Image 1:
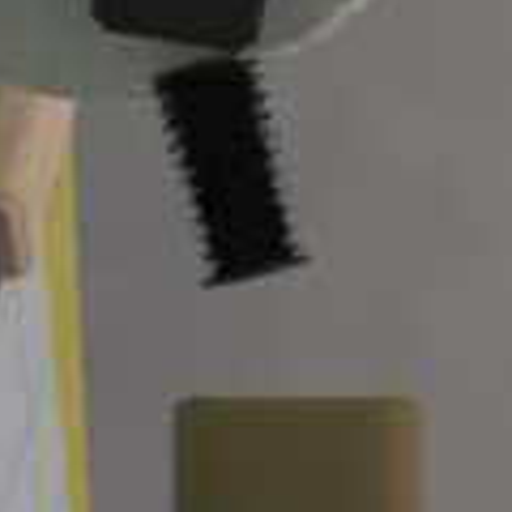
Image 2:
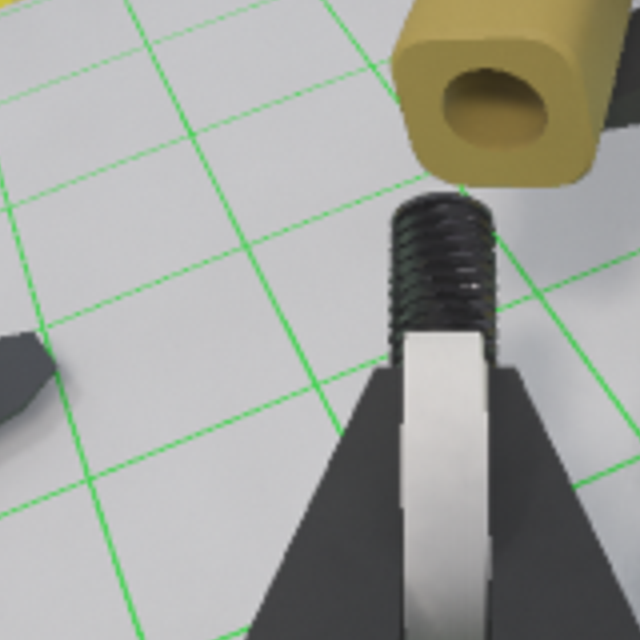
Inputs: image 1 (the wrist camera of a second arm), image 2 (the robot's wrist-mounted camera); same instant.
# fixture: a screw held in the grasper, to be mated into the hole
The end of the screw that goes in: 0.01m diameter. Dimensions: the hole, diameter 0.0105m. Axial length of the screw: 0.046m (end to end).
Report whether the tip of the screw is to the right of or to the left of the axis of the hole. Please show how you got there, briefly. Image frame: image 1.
Tip at [257, 275], hole at [305, 403]
Gap along the axis ≈ 11.0 mm
Pushed straight in, it lands at [257, 406]
Its miss has a component of 48.2 px left
Scale that way ≈ 12.2 px/mm
Offset = 48.2 / 12.2 = 4.0 mm
So: Left

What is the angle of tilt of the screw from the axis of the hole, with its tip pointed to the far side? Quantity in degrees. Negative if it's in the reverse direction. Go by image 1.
11

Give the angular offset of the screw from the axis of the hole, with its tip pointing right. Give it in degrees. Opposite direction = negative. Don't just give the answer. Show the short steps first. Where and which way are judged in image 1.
Tip at [257, 275]
10 mm back along its center line: [227, 160]
If it were straight, that would be at [257, 159]
The difference has a component of 30.0 px left
At about 11.95 px/mm, that's 30.0 / 11.95 = 2.5 mm
Its back end leans asin(2.5 / 10) = 14° that way, so its tip points right
So: 14

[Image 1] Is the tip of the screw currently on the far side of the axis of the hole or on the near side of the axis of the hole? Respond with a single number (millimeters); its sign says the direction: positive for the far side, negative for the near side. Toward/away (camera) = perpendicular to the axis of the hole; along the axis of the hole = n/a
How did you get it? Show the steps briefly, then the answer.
Image 1: tip at [257, 275], hole at [305, 403]
Image 2: tip at [442, 219], hole at [494, 111]
Let g be the gap along the axis, d the offset away from image 1's camera, and s the offset to the right in image 1
s ≈ -4.0 mm
In image 1 it looks 10.7 mm out along the axis: 1.0 g - 0.07 d = 10.7
In image 2 it looks -1.5 mm across the axis (right is positive): -0.91 d - 0.42 s = -1.5
Solving: g = 10.9 mm, d = 3.5 mm
So: 3.5
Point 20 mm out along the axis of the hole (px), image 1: [305, 161]
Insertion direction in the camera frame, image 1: [0.00, 1.00, 0.03]
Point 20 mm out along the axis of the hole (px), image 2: [446, 256]
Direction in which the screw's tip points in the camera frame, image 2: [-0.02, -0.87, 0.50]
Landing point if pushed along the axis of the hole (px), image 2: [468, 143]

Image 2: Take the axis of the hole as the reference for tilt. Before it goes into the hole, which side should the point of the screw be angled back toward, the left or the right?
It should be angled back toward the right.

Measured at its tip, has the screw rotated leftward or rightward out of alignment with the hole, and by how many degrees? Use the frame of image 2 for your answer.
Leftward, 16°

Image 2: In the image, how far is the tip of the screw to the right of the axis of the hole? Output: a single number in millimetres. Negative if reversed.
-1.4
